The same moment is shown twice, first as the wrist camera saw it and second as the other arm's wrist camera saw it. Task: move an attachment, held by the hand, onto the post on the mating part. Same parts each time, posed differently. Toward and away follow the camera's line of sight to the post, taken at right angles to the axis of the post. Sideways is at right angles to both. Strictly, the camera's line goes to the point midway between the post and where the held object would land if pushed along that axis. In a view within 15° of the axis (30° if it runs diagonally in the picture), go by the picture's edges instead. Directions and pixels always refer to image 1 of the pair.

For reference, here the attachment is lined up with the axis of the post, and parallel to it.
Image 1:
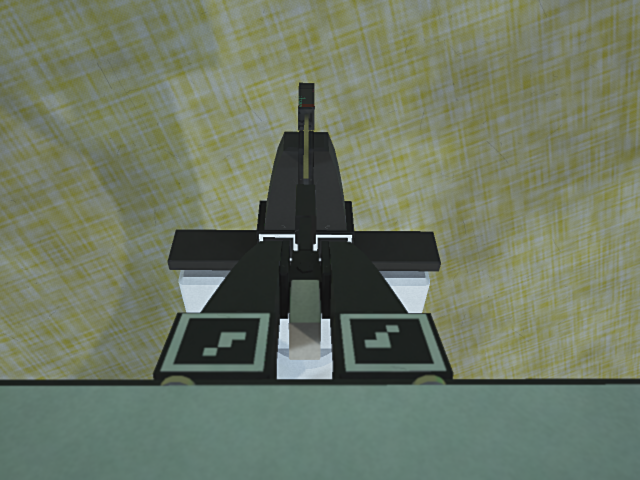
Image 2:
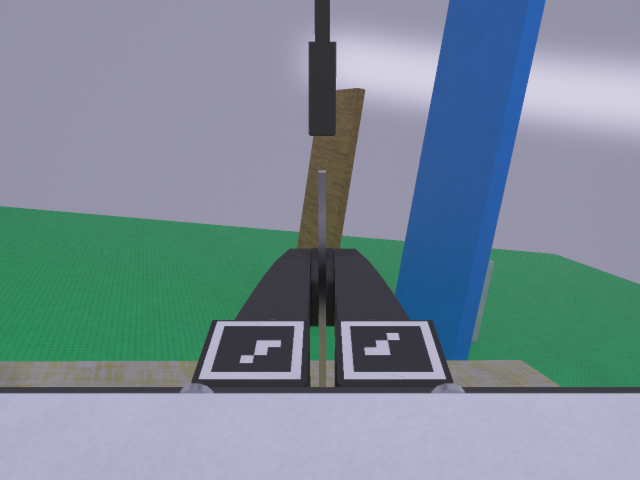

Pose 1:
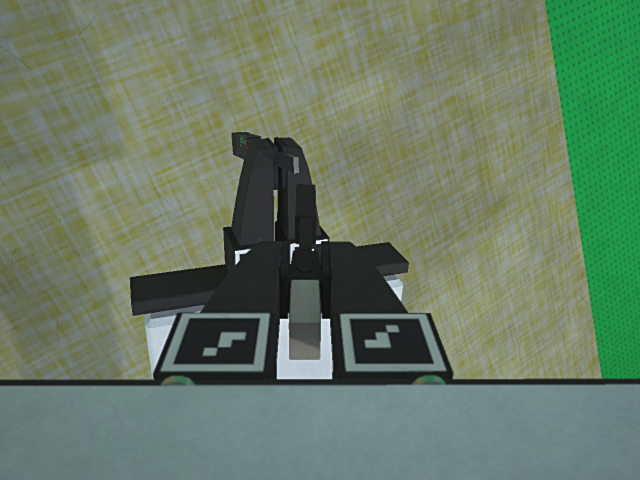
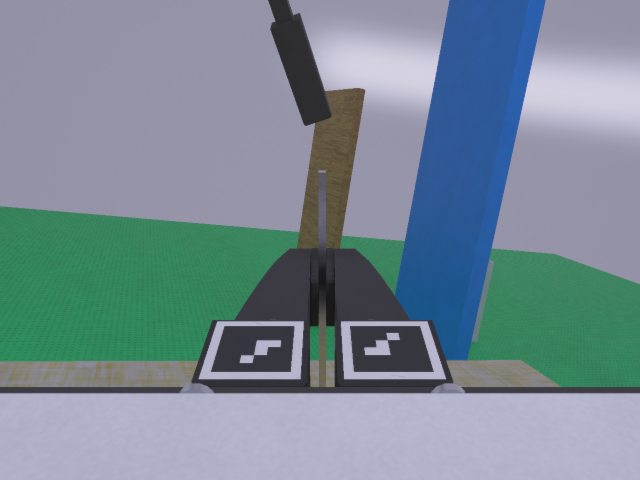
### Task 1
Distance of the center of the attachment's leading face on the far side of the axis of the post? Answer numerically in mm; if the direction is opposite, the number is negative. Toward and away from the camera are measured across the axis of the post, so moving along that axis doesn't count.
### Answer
3.2
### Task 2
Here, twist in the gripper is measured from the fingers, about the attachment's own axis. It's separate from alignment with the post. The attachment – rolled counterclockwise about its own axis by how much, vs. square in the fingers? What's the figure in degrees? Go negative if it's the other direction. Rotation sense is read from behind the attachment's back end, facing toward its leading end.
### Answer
0
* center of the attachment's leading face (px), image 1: (305, 197)
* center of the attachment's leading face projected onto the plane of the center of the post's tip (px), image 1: (294, 191)
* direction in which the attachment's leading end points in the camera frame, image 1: [-0.02, -0.54, 0.84]

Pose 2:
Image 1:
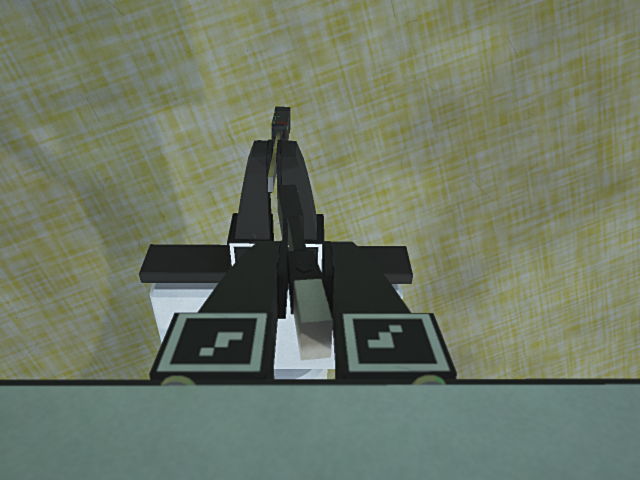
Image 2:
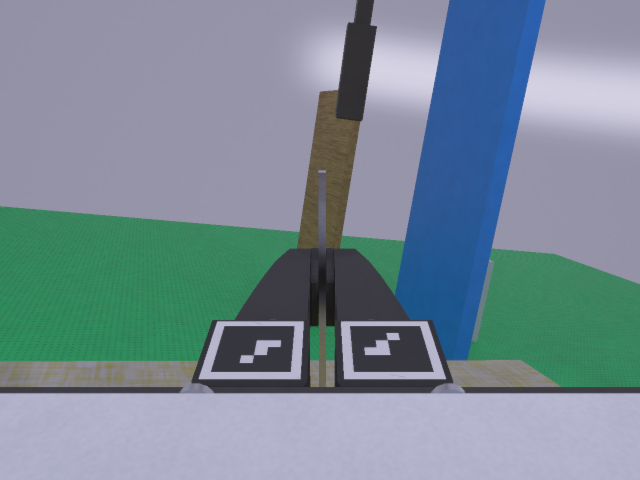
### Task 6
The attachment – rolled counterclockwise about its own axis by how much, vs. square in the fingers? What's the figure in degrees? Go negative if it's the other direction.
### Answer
0
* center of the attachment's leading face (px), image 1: (286, 198)
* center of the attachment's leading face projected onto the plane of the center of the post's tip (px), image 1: (288, 184)
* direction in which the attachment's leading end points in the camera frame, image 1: [-0.15, -0.53, 0.83]

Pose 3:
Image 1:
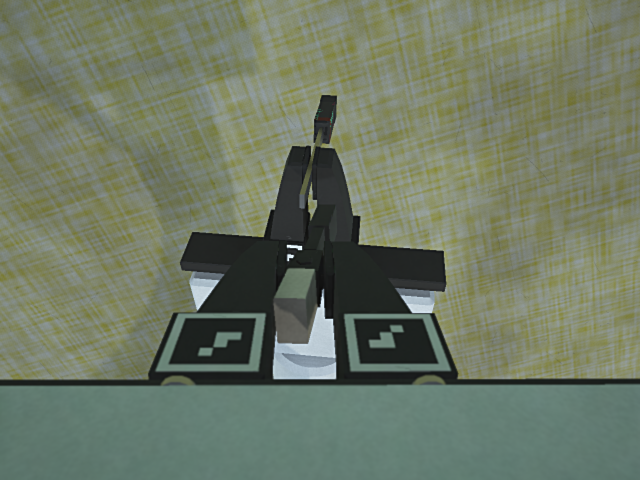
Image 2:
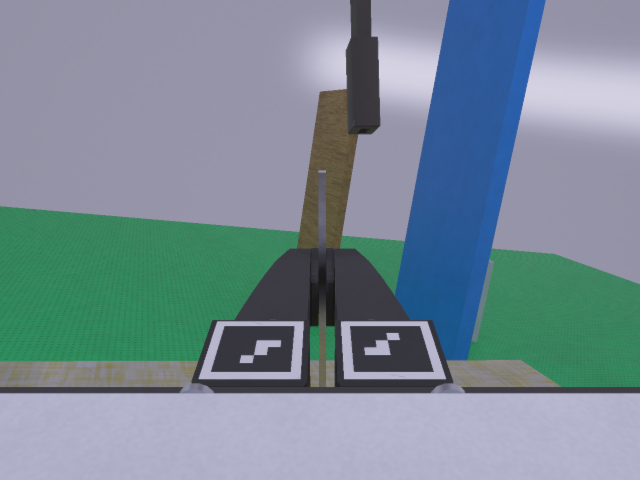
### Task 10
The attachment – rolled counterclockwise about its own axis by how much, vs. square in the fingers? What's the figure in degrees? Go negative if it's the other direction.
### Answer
4
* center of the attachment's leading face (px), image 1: (327, 218)
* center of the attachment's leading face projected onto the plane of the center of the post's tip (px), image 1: (330, 204)
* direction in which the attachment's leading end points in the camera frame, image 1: [0.12, -0.36, 0.92]

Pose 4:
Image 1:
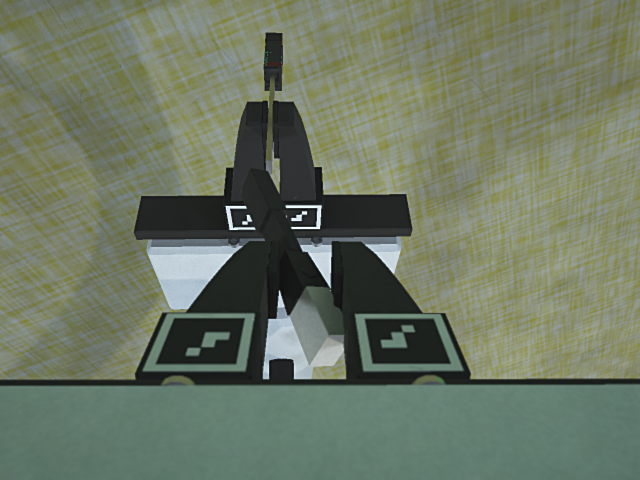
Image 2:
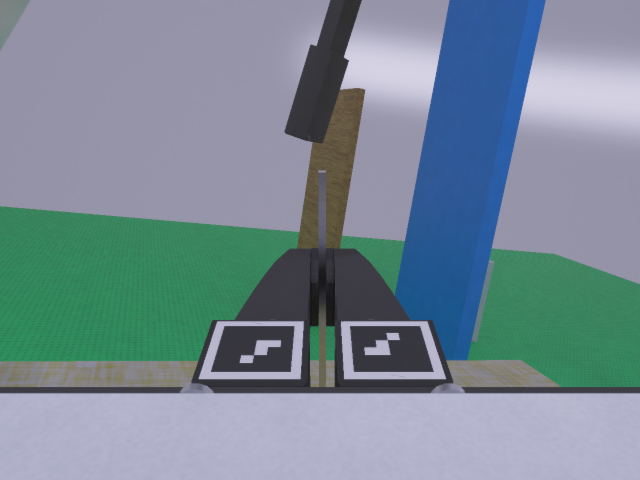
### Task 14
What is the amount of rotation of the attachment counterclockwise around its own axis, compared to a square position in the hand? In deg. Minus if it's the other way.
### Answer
-25
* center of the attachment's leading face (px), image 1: (253, 181)
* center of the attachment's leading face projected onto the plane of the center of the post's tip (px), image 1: (255, 167)
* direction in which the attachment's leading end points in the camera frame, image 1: [-0.35, -0.65, 0.68]

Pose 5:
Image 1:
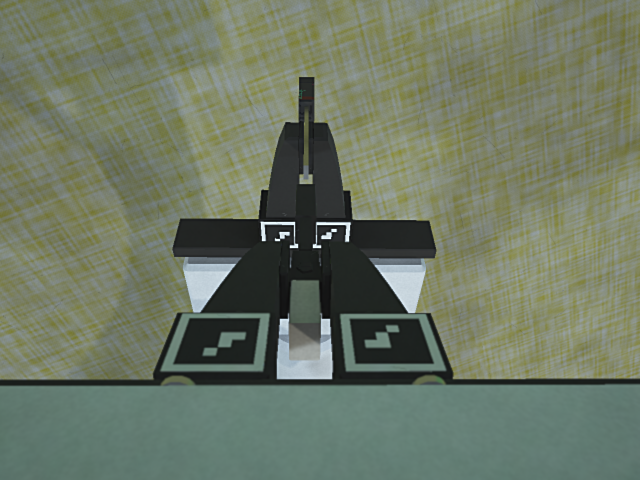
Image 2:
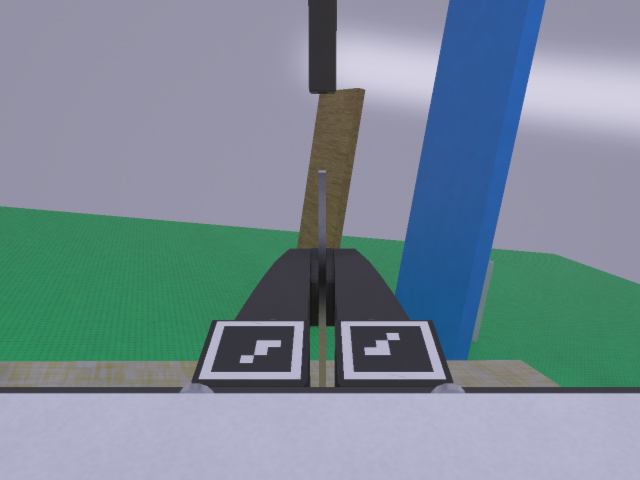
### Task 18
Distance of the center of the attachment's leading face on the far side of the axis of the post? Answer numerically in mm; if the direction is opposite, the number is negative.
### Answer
0.1
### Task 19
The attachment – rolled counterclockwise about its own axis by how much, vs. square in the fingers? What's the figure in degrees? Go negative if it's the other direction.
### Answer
0
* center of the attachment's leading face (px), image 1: (306, 197)
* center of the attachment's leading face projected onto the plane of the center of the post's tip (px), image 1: (306, 172)
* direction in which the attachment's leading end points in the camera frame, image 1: [-0.02, -0.54, 0.84]
